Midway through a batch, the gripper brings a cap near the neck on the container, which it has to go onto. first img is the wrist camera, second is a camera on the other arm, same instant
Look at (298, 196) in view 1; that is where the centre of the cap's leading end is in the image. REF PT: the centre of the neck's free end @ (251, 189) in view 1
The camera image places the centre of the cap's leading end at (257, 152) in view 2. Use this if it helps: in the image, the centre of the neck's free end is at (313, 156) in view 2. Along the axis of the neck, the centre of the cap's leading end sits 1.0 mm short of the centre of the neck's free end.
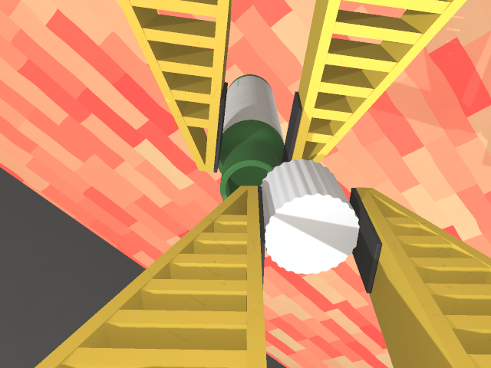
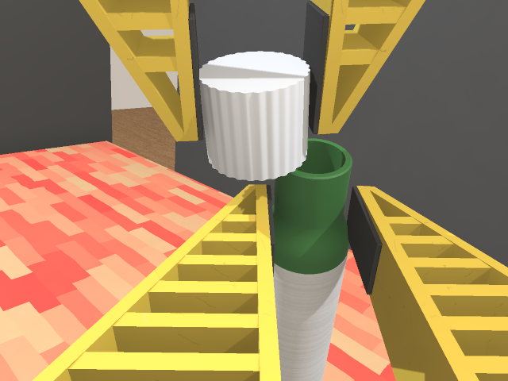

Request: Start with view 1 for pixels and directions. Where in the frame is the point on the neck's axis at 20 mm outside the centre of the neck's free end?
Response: (252, 233)
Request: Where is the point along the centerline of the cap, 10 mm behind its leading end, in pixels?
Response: (305, 216)
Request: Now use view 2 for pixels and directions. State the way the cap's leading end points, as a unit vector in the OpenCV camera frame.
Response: [0.05, 0.80, 0.60]
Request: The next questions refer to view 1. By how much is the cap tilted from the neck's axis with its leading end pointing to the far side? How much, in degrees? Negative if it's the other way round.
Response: -1
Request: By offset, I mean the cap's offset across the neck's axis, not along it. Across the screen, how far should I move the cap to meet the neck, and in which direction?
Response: 12 mm to the left
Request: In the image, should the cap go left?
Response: Yes
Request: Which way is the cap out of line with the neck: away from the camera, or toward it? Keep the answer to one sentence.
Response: It is out of line away from the camera.
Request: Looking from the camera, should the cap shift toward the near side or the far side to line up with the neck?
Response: Near side
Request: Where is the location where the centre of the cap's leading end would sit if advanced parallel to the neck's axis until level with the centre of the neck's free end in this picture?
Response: (297, 194)
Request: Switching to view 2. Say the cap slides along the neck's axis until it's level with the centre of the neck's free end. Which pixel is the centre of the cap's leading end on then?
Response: (257, 156)
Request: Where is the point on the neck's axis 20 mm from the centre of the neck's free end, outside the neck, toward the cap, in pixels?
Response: (324, 64)
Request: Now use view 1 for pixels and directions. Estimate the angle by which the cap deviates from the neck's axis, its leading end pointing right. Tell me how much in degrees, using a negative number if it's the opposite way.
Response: -3
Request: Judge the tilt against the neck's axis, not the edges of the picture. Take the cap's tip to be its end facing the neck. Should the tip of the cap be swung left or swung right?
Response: It should be swung right.
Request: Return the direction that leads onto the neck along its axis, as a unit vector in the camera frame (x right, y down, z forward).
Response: [0.01, -0.45, 0.89]
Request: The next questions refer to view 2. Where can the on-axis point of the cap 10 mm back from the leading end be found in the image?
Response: (255, 109)
